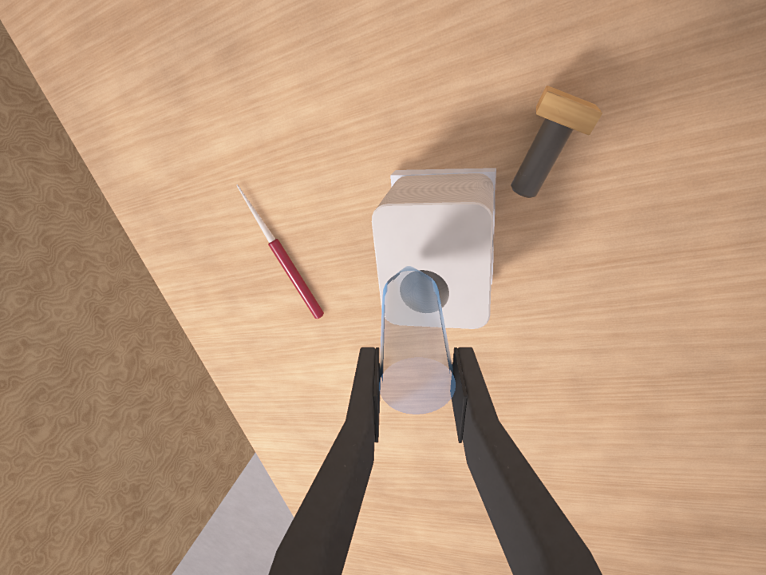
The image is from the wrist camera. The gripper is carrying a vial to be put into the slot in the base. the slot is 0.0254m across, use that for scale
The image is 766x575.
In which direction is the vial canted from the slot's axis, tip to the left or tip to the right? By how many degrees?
Left, 12 degrees
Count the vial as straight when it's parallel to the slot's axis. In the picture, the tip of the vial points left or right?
left
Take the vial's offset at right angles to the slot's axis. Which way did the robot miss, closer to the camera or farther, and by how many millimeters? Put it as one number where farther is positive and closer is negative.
-13.7 mm
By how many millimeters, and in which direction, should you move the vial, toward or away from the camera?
13.7 mm away from the camera
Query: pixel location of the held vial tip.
(408, 271)
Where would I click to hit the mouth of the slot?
(424, 292)
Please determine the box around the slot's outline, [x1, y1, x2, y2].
[399, 270, 449, 313]
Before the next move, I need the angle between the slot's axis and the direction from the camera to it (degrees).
31 degrees
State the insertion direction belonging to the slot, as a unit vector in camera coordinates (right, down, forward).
[0.23, -0.49, 0.84]
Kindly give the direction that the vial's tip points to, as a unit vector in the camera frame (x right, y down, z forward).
[0.02, -0.51, 0.86]
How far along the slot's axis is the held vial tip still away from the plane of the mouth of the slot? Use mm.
8.9 mm
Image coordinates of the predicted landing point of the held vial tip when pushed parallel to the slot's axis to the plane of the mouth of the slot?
(411, 263)
